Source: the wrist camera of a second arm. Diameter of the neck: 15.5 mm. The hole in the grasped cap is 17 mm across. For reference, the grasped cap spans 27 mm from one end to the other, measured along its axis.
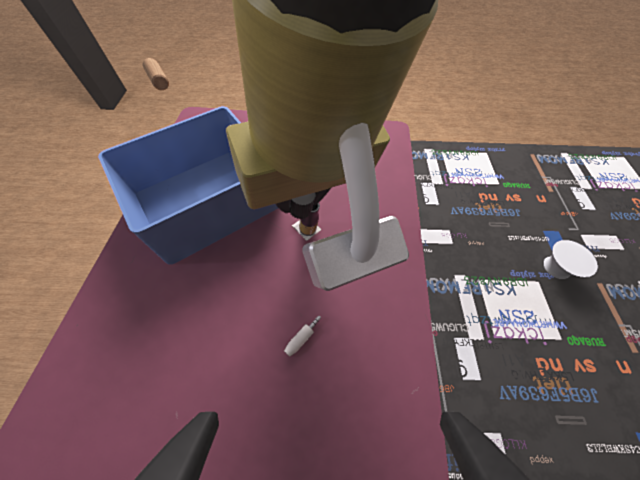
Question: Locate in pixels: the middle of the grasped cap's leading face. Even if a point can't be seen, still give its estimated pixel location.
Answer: (300, 208)

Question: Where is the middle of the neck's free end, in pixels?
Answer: (311, 205)

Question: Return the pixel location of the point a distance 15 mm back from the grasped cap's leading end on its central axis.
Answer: (301, 200)

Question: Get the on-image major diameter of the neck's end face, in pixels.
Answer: 17 px

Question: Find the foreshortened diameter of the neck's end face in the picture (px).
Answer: 14 px

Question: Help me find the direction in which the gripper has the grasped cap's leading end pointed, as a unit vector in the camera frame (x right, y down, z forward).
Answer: [-0.14, 0.36, 0.92]

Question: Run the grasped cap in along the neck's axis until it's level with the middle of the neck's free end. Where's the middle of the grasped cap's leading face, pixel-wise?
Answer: (300, 208)

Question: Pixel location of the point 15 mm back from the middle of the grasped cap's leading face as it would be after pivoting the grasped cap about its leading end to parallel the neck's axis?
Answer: (300, 199)

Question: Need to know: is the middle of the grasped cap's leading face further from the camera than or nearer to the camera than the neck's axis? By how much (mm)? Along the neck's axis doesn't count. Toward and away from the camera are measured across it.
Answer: Nearer, 6 mm

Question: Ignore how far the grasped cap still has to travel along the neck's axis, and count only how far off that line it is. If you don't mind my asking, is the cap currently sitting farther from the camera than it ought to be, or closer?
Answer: closer

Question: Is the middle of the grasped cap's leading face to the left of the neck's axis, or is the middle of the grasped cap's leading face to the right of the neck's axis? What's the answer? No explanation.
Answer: Left

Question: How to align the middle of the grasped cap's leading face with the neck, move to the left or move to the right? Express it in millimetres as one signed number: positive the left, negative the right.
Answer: -10
